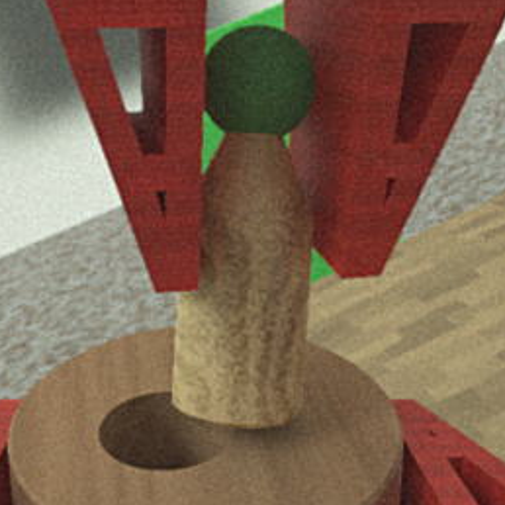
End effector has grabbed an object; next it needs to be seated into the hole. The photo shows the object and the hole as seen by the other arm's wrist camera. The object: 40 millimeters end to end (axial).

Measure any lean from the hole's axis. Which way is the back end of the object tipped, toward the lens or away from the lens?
Away from the lens

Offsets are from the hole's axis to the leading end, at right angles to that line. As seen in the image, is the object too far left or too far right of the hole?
Too far right

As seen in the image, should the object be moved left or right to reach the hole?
Left

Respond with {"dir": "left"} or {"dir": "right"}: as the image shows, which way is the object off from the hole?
{"dir": "right"}

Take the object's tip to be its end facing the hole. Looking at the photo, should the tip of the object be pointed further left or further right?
It should be pointed further right.

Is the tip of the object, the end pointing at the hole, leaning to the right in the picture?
No

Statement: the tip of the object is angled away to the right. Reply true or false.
false

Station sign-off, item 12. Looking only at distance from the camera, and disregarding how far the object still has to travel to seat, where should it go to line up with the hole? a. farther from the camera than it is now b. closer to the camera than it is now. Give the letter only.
b

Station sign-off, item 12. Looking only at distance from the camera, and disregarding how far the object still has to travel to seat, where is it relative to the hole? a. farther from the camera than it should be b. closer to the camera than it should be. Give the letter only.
a
